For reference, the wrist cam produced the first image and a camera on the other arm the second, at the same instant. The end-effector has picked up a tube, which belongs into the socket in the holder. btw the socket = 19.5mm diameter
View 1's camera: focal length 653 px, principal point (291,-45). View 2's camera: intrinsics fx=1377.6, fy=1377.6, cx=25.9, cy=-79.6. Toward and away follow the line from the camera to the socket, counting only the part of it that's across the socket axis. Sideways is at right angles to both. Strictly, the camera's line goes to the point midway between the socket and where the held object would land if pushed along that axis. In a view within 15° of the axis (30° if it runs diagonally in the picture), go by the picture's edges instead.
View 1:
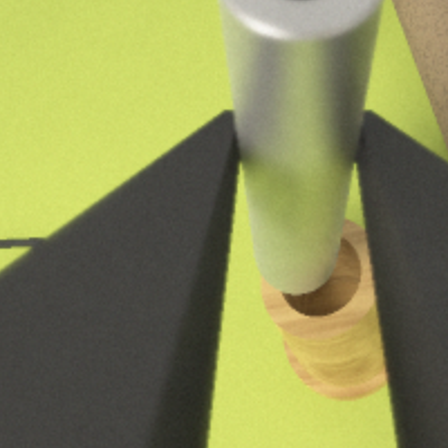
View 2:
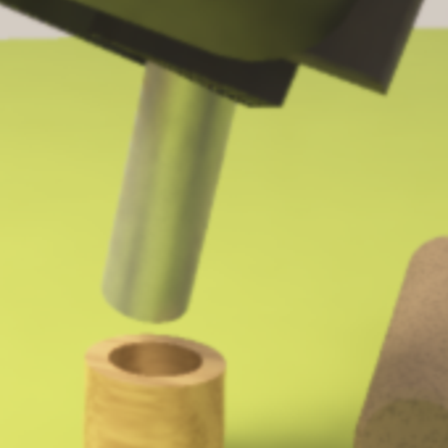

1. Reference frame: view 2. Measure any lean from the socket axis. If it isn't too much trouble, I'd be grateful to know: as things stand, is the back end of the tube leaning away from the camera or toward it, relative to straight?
Toward
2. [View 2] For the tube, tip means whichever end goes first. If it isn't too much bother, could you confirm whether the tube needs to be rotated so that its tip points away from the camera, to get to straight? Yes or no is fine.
No
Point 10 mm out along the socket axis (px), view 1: (309,250)
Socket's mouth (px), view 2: (155,358)
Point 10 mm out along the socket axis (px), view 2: (156,310)
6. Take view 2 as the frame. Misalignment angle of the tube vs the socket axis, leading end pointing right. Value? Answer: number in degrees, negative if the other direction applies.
-9.4
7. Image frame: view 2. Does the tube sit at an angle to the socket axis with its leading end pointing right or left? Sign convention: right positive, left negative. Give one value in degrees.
-9.4
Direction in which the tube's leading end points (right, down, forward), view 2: [-0.15, 0.92, 0.37]
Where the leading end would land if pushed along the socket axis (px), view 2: (143,358)
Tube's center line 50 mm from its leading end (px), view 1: (297,151)
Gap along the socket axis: 0.0134 m
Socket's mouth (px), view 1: (320,272)
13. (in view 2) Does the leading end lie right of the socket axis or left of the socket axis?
Left
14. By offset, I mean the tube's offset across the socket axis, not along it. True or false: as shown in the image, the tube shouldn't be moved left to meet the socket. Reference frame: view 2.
True
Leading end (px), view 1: (296,248)
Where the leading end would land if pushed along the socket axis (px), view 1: (311,278)
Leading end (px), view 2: (145,294)
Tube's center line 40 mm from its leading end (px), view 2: (182,124)
